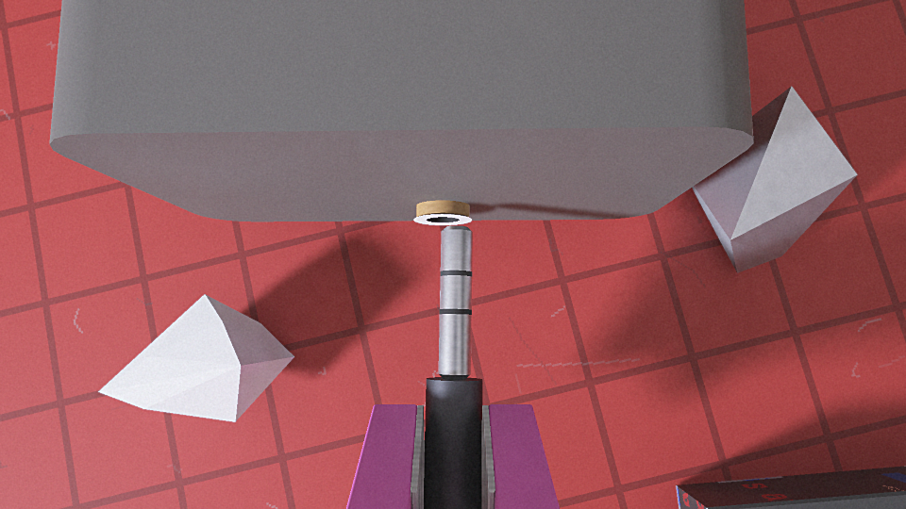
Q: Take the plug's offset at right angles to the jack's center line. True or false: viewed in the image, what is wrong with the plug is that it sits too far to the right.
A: True
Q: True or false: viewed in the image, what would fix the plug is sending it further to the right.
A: False
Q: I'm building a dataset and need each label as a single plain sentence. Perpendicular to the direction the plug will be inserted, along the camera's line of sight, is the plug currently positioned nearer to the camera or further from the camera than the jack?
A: It is positioned nearer to the camera.
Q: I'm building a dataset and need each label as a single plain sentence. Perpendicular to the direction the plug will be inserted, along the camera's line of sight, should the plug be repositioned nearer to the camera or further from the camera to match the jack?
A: It should be repositioned further from the camera.
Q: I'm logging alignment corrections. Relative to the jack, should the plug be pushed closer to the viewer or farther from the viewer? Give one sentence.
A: It should be pushed farther from the viewer.
